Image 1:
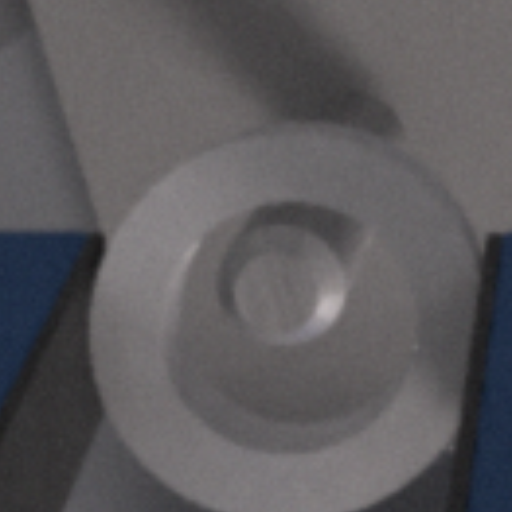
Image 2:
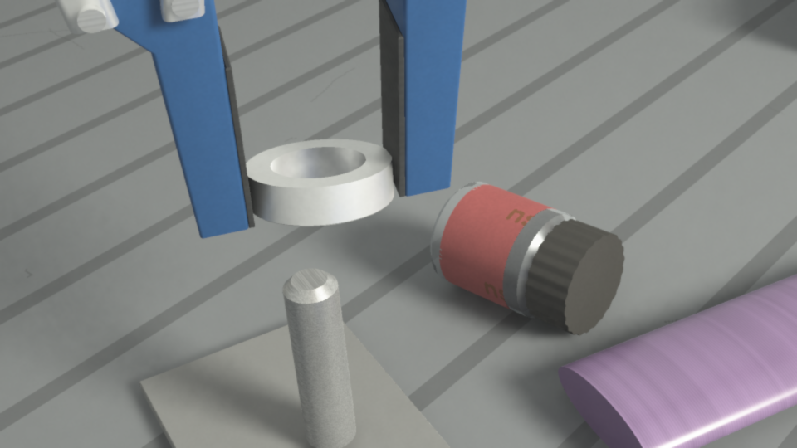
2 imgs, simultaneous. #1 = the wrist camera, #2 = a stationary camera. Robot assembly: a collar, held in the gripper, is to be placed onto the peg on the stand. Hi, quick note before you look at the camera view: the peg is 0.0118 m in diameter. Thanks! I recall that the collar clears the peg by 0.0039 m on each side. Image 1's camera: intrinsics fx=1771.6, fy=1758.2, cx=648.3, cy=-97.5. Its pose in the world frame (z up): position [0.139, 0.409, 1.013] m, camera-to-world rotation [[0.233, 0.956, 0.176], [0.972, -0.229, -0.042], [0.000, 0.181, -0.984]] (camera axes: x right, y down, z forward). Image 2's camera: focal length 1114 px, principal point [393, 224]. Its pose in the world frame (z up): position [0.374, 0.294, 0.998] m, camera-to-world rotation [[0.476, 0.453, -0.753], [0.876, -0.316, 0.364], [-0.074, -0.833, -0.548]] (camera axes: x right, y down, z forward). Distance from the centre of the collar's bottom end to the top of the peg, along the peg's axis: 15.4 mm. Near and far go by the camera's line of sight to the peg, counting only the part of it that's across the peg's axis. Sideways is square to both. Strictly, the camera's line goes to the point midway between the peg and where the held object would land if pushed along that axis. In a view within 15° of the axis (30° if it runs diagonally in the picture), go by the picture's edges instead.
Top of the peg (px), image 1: [276, 294]
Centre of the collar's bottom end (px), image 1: [303, 304]
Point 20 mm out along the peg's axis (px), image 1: [224, 393]
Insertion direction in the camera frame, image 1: [0.00, -0.18, 0.98]
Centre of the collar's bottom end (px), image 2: [321, 199]
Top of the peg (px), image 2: [309, 279]
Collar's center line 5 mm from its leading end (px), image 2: [319, 176]
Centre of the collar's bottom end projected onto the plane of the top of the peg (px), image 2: [329, 259]
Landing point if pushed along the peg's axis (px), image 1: [335, 236]
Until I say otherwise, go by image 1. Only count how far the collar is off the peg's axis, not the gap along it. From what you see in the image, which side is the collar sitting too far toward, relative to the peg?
The right
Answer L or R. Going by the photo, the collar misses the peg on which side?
R
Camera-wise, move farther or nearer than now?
Farther
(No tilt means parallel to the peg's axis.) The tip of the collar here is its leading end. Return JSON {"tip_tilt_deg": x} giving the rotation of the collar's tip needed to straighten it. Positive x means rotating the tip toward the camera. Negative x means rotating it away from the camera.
{"tip_tilt_deg": 11}
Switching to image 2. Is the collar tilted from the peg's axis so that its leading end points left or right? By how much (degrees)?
2 degrees left
